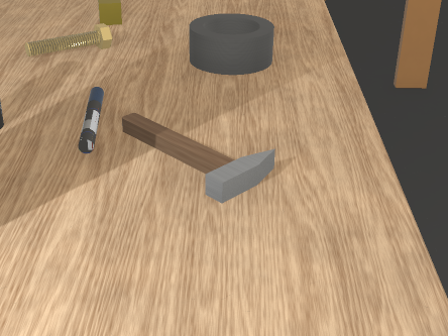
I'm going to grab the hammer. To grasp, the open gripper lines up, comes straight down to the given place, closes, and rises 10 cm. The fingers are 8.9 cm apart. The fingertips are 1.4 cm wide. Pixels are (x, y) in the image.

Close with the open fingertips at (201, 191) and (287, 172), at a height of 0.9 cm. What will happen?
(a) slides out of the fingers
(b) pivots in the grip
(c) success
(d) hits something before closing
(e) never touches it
a
